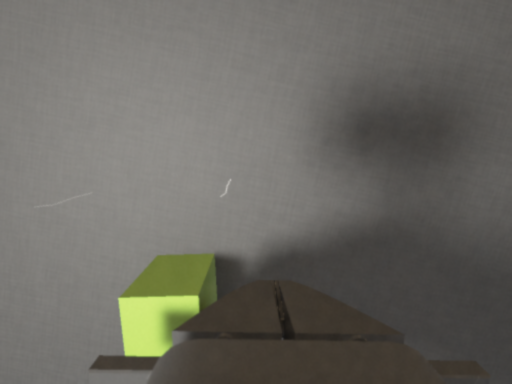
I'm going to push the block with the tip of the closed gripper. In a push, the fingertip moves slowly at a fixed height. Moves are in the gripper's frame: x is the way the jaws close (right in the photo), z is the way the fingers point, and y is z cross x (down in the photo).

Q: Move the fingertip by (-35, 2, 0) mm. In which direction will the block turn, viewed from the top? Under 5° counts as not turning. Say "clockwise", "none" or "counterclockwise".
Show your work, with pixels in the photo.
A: The push goes from (274, 286) to (201, 289).
In the photo, it goes mostly left.
The center of mass is at (176, 300). Projected to the push's height, it's at (182, 289).
The push's line passes through the center of mass.
Pushing left, through the center of mass, slides it with almost no turn.
Answer: none

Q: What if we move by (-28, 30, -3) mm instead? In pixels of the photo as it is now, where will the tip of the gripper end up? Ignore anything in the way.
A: (214, 347)

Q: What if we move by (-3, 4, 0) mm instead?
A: (266, 294)

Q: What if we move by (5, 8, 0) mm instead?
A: (284, 303)
